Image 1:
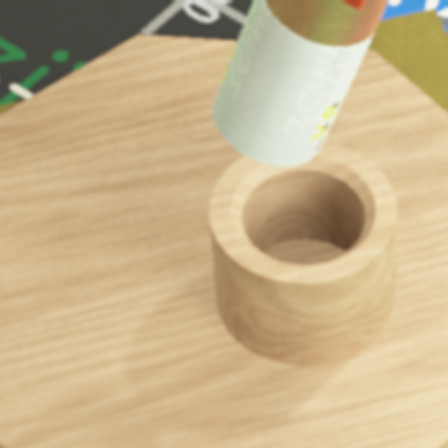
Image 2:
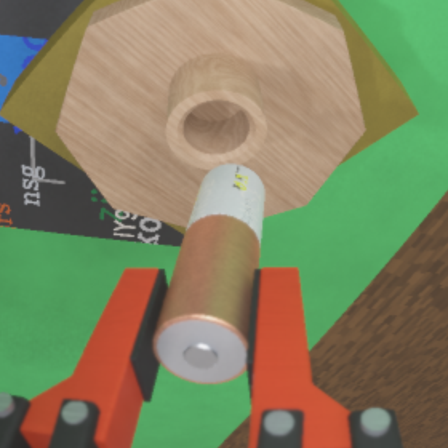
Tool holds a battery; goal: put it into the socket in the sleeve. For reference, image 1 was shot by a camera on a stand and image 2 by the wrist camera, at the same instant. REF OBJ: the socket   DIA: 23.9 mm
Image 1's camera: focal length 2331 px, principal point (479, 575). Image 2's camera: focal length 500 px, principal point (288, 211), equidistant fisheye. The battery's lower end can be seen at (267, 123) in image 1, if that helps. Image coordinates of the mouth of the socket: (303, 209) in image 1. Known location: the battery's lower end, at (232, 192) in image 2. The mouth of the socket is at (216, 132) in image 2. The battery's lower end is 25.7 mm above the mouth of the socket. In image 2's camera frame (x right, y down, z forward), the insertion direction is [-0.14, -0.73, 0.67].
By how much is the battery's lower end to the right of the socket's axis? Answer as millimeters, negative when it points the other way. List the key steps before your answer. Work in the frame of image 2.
Tip at (232, 192), socket at (216, 132)
Gap along the axis ≈ 25.7 mm
Pushed straight in, it lands at (228, 142)
Its miss has a component of 11.3 px to the right
Scale that way ≈ 2.8 px/mm
Offset = 11.3 / 2.8 = 4.0 mm
Answer: 4.0

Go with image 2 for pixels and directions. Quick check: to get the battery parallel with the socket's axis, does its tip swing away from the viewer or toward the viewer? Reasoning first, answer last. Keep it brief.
If it were straight, the battery would be seen about 45° from end-on
It's seen about 29° from end-on
Its back end leans 45 - 29 = 16° toward the viewer, so its tip points away from the viewer
Answer: Toward

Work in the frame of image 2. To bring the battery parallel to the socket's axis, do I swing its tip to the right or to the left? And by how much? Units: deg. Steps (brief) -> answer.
Tip at (232, 192)
50 mm back along its center line: (212, 292)
If it were straight, that would be at (245, 329)
The difference has a component of 28.9 px to the left
At about 4.01 px/mm, that's 28.9 / 4.01 = 7.2 mm
Its back end leans asin(7.2 / 50) = 8° that way, so its tip points to the right
Answer: Left, 8°

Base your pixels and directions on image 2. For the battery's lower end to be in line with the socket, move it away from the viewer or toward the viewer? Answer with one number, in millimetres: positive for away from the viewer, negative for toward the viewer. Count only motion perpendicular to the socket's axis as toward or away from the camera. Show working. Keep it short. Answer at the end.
Image 2: tip at (232, 192), socket at (216, 132)
Image 1: tip at (267, 123), socket at (303, 209)
Let g be the gap along the axis, d the offset away from image 2's camera, and s the offset to the right in image 2
s ≈ 4.0 mm
In image 2 it looks 19.7 mm out along the axis: 0.62 g + 0.79 d - 0.01 s = 19.7
In image 1 it looks -6.1 mm across the axis (right is positive): -0.92 d - 0.4 s = -6.1
Solving: g = 25.6 mm, d = 4.9 mm
Answer: -4.9

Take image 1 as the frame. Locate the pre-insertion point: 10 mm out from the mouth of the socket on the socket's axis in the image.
(302, 174)

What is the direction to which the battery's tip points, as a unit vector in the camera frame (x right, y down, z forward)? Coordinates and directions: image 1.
[-0.36, 0.53, 0.77]

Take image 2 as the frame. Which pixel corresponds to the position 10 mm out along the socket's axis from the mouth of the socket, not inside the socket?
(217, 150)

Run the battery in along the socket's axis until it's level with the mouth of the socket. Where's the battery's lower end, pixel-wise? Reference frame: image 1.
(271, 217)
